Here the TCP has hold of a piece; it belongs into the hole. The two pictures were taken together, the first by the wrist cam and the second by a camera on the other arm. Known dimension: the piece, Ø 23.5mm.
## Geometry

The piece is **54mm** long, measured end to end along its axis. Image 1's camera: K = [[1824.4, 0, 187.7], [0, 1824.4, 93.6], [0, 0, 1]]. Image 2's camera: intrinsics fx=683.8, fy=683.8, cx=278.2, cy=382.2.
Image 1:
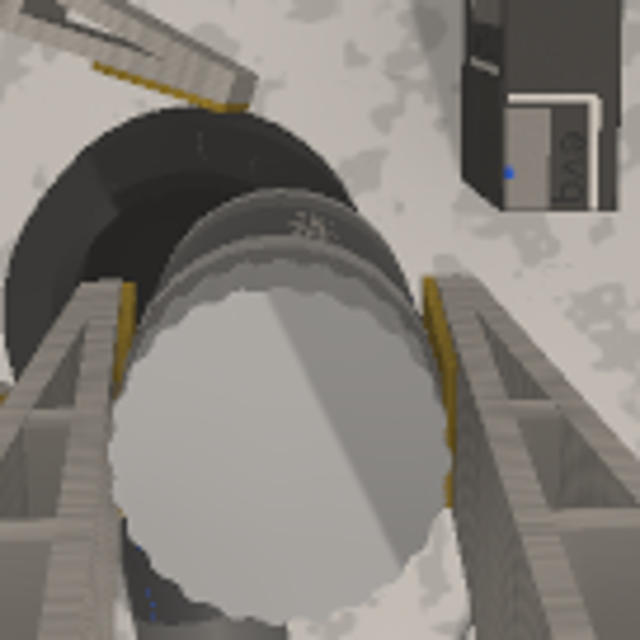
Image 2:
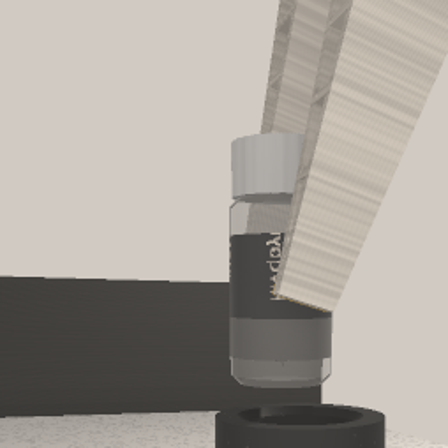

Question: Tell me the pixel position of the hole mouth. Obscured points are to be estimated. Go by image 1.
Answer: (194, 315)
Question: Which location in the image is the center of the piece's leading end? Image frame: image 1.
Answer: (284, 310)
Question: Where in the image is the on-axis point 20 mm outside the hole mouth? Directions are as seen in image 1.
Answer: (190, 358)
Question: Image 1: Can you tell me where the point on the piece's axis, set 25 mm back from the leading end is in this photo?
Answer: (282, 365)
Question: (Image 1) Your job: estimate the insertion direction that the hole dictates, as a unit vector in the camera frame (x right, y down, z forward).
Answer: [0.02, -0.07, 1.00]
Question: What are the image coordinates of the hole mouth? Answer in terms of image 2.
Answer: (300, 414)
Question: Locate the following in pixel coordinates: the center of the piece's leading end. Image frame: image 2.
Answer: (281, 382)
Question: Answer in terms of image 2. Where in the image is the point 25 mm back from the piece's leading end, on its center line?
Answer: (281, 273)
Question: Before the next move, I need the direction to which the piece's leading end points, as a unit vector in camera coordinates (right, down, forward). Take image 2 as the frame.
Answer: [0.00, 0.99, 0.14]
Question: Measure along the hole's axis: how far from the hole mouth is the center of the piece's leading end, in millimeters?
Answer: 6.6 mm
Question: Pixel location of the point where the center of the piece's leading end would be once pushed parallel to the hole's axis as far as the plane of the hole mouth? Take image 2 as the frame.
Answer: (280, 409)
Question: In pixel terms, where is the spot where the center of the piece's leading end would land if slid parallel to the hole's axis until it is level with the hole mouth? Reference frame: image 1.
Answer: (282, 298)
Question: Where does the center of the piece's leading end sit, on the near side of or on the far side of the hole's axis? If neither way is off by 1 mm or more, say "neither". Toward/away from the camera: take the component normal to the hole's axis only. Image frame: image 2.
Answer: Far side
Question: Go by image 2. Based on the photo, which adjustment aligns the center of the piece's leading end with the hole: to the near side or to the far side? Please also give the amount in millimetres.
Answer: 7.6 mm to the near side
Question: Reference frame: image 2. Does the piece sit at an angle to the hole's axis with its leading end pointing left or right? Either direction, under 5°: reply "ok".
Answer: ok
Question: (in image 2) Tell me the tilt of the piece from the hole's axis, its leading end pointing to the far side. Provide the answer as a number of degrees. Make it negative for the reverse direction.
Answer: 2.1
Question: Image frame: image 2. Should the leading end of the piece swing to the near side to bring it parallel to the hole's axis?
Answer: Yes
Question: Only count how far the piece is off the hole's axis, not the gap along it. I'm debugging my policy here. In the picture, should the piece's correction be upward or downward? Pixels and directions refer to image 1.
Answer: Downward
